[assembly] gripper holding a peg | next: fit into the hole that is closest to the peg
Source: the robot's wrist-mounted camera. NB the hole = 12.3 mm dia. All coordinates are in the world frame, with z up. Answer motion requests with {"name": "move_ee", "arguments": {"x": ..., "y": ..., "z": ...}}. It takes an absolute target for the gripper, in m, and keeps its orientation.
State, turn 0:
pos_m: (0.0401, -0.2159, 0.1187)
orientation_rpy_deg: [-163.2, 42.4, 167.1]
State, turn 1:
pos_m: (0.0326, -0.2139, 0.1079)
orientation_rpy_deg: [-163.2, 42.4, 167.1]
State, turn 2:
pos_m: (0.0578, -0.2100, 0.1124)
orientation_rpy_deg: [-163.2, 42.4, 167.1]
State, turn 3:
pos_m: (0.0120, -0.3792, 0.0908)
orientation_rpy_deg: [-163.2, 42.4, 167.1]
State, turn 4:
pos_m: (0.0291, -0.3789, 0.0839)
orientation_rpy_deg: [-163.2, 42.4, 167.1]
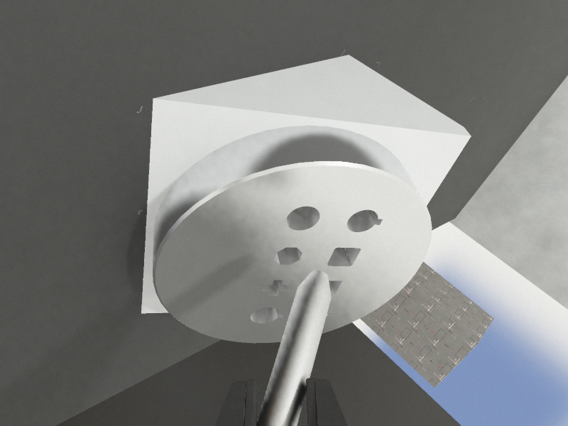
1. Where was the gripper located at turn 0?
(0.0401, -0.2159, 0.1187)

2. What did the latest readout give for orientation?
[-163.2, 42.4, 167.1]

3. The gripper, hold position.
{"name": "move_ee", "arguments": {"x": 0.0291, "y": -0.3789, "z": 0.0839}}
